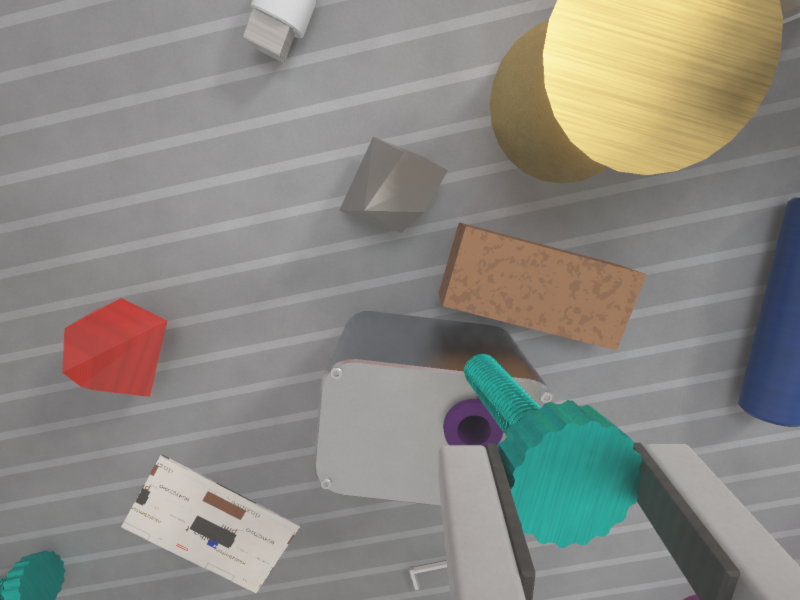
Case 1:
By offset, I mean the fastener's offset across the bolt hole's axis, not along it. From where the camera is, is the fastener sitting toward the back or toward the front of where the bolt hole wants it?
front
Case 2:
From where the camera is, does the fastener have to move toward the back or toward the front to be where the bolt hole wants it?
back
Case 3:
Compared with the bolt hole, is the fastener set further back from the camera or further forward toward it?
Further forward
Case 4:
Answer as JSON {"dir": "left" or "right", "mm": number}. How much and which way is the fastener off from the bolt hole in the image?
{"dir": "right", "mm": 9.0}
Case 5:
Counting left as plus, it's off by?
-9.0 mm
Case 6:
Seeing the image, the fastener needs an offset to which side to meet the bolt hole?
The left
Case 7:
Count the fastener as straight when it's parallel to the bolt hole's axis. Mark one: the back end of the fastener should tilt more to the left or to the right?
left
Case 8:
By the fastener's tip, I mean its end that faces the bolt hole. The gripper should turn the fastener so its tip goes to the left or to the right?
So the tip goes to the right.
